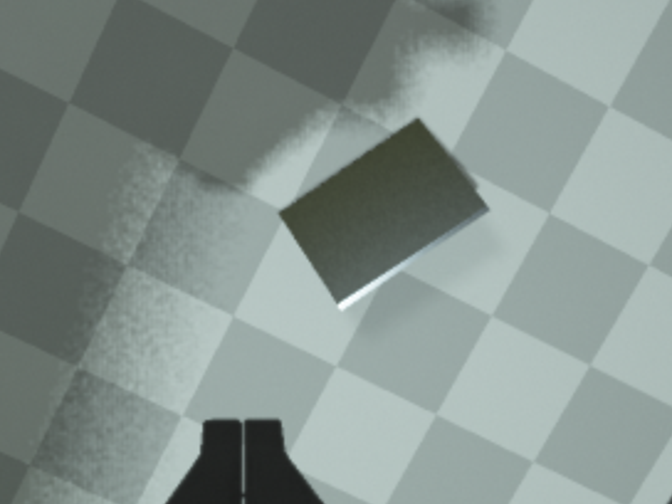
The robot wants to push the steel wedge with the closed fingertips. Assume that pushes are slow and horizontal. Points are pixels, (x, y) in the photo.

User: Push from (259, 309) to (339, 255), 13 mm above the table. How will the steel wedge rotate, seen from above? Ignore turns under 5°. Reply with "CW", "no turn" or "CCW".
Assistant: no turn
